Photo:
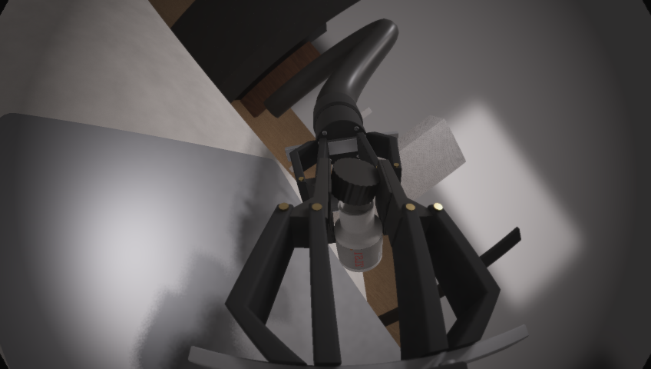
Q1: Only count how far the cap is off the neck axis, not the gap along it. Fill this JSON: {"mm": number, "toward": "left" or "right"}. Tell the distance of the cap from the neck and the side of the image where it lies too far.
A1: {"mm": 1.7, "toward": "left"}
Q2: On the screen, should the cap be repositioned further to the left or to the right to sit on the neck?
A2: It should be repositioned further to the right.
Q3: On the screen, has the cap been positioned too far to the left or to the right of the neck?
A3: It has been positioned too far to the left.
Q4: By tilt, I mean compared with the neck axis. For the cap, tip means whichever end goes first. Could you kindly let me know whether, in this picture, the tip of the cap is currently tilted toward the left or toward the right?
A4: The tip is tilted toward the left.
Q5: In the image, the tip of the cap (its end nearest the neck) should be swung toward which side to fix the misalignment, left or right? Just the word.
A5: right
